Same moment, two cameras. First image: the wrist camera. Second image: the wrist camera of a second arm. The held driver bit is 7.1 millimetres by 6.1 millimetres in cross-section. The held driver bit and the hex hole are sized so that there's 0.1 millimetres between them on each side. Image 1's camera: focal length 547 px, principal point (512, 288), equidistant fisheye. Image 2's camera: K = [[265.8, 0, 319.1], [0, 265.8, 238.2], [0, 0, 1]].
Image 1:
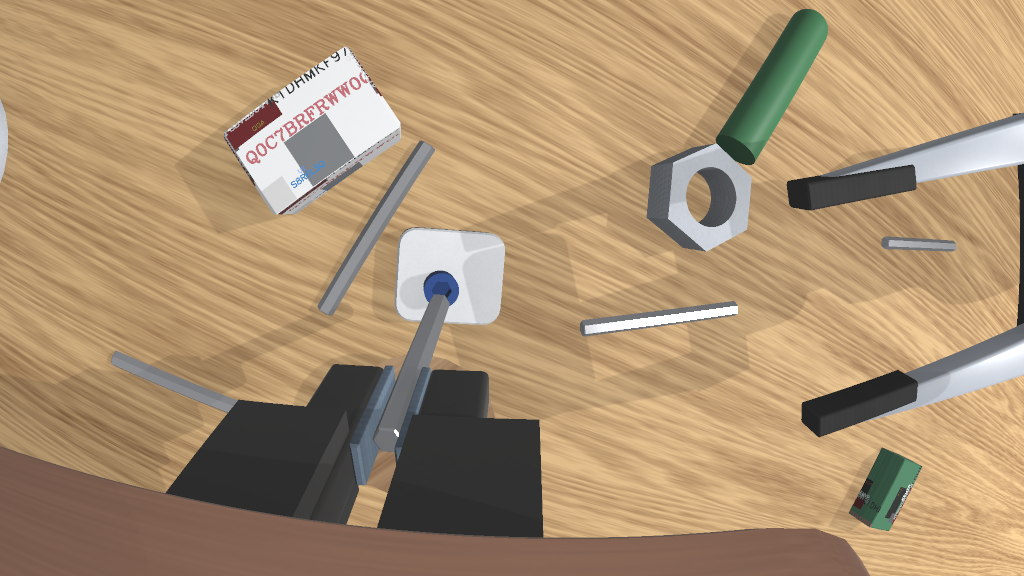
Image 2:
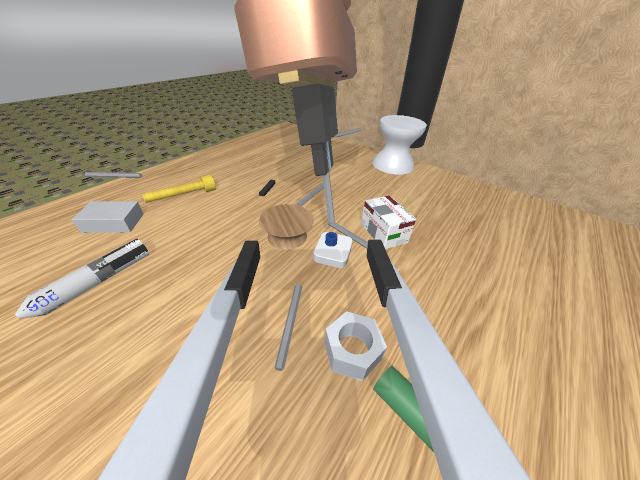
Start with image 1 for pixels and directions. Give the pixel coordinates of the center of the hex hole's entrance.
(441, 290)
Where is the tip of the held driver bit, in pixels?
(439, 302)
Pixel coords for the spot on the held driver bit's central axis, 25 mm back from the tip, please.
(426, 336)
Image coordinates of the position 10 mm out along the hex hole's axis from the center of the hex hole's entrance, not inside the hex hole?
(443, 295)
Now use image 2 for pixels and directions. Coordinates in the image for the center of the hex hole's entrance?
(331, 235)
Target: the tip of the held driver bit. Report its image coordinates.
(331, 222)
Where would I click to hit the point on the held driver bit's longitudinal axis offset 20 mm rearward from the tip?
(329, 203)
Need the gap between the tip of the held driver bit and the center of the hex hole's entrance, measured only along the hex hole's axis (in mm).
16.1
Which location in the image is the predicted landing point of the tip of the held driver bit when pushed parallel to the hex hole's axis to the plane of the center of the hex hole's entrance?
(330, 234)
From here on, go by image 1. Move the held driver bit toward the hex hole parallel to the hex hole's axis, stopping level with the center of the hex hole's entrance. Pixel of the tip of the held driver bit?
(436, 295)
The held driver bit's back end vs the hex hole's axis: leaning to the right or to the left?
left
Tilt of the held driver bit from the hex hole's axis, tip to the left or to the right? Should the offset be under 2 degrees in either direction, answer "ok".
right
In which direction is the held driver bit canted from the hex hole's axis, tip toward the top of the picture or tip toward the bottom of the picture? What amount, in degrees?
12.4 degrees up
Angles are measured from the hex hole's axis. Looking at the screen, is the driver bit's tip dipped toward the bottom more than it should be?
No
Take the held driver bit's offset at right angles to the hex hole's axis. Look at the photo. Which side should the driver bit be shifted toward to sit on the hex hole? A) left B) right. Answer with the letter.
B
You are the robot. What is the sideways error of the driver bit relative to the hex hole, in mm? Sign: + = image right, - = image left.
-1.8 mm
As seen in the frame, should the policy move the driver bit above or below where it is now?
Above
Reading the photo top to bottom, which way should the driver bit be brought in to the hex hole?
Toward the top
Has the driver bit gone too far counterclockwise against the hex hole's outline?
Yes
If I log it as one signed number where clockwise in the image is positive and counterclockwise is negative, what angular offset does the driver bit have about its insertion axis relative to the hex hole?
-4.8°
